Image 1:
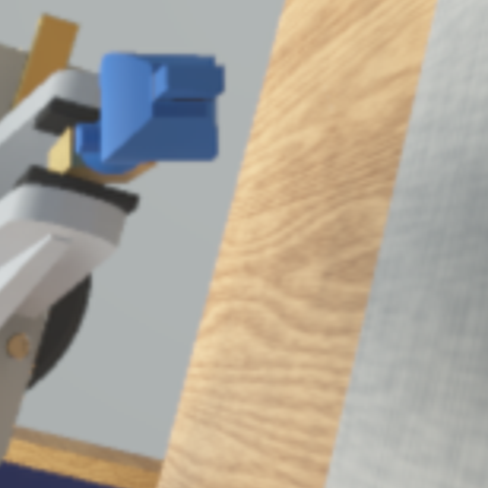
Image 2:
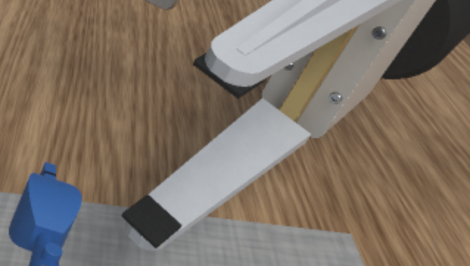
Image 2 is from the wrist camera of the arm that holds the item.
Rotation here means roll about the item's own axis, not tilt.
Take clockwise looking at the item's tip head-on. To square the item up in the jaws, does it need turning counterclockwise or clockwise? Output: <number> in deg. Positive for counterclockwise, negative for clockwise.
-16.5
